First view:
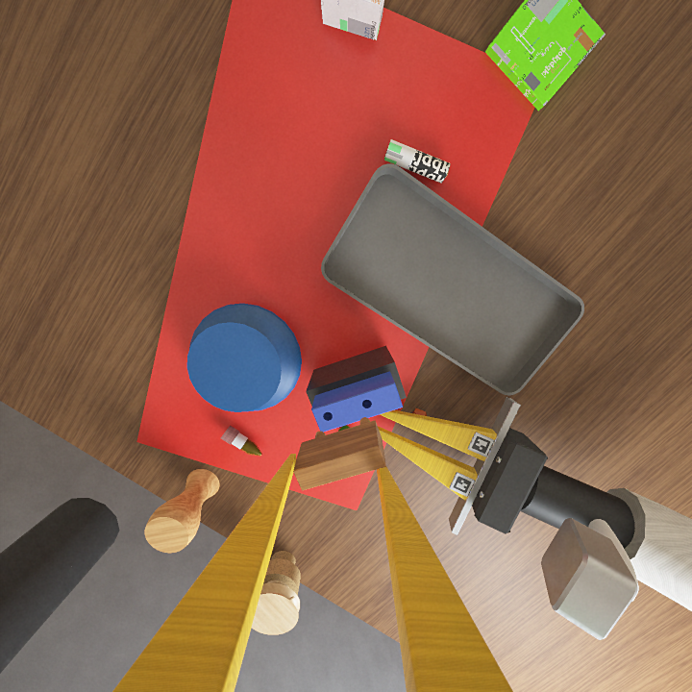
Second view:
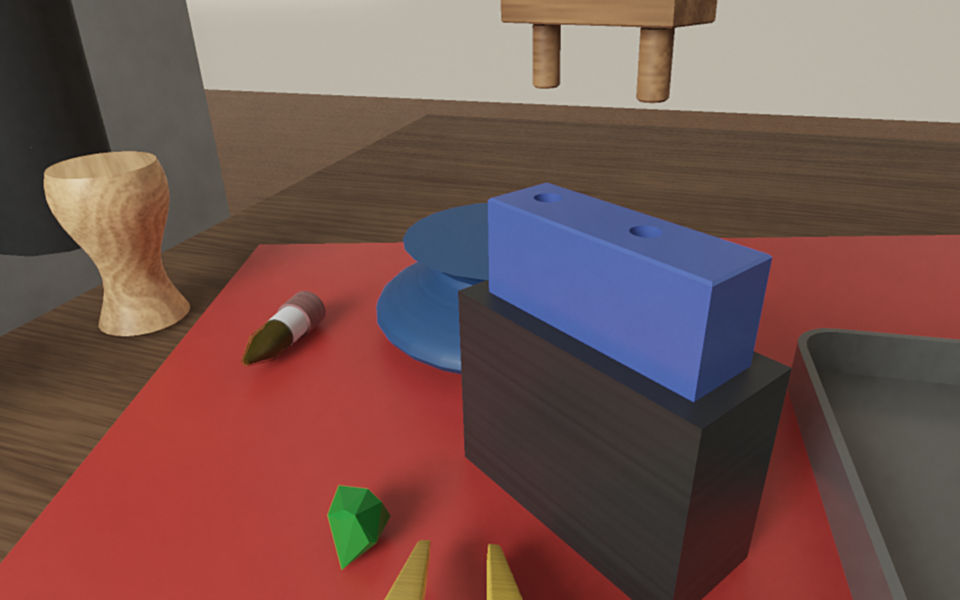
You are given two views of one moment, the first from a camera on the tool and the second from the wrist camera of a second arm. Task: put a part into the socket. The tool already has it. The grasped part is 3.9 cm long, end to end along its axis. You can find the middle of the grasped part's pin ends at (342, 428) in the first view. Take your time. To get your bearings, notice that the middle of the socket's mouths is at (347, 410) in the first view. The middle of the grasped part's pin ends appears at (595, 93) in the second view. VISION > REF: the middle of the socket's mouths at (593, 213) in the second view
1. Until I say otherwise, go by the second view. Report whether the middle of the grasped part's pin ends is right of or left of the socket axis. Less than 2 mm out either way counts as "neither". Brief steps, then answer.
Leading end at (595, 93), socket at (593, 213)
Gap along the axis ≈ 25.0 mm
Pushed straight in, it lands at (588, 209)
Its miss has a component of 5.0 px left
Scale that way ≈ 4.58 px/mm
Offset = 5.0 / 4.58 = 1.1 mm
=> neither

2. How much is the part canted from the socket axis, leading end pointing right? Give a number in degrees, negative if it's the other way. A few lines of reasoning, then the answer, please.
Leading end at (595, 93)
10 mm back along its center line: (597, 41)
If it were straight, that would be at (598, 41)
The difference has a component of 1.2 px left
At about 5.1 px/mm, that's 1.2 / 5.1 = 0.2 mm
Its rear end leans asin(0.2 / 10) = 1° that way, so its leading end points right
=> 1

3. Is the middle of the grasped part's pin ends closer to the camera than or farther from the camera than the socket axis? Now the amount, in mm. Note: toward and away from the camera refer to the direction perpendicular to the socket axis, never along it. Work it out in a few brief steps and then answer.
The second view: leading end at (595, 93), socket at (593, 213)
The first view: leading end at (342, 428), socket at (347, 410)
Let g be the gap along the axis, d the offset away from the second view's camera, and s the offset to the right in the second view
s ≈ -1.1 mm
In the second view it looks 24.4 mm out along the axis: 0.94 g + 0.34 d = 24.4
In the first view it looks -2.8 mm across the axis (right is positive): -0.88 d + 0.48 s = -2.8
Solving: g = 25.0 mm, d = 2.6 mm
=> Farther, 2.6 mm

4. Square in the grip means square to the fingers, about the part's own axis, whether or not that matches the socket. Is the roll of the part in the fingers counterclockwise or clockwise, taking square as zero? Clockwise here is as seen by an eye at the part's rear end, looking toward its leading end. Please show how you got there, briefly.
Across its leading end, its midline runs from (537, 85) to (665, 102)
Square in the fingers, that would run from (563, 82) to (635, 107)
So it's rolled about 23° counterclockwise
=> Counterclockwise
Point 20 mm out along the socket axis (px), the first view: (347, 424)
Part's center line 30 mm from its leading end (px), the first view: (340, 458)
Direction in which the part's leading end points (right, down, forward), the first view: [0.03, -0.25, 0.97]
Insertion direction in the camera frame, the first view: [0.01, -0.23, 0.97]
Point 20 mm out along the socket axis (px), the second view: (599, 121)
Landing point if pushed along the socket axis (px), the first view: (343, 409)
